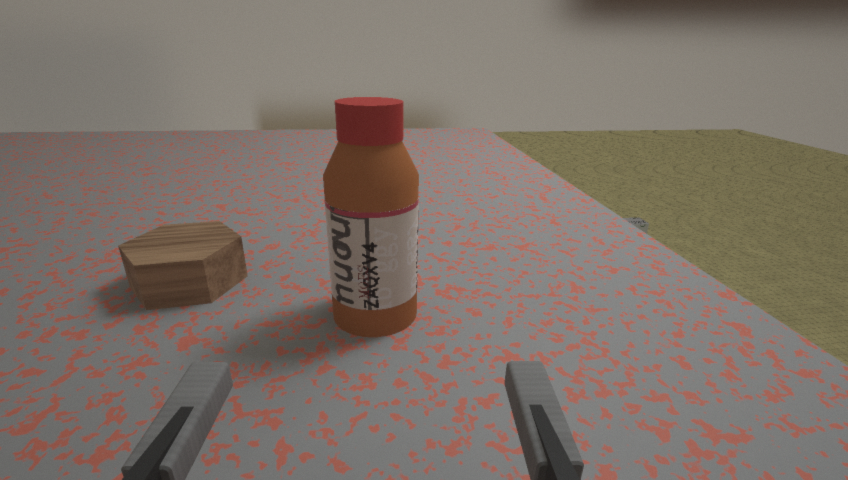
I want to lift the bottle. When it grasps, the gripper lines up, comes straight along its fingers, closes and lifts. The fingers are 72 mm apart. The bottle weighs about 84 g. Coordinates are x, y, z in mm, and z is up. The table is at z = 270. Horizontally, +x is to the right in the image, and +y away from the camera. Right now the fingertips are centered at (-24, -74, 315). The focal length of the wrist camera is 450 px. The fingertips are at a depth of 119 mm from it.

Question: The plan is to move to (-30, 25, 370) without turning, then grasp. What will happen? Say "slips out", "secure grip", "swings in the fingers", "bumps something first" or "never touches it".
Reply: secure grip

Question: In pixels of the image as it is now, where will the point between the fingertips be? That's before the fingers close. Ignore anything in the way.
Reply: (376, 107)
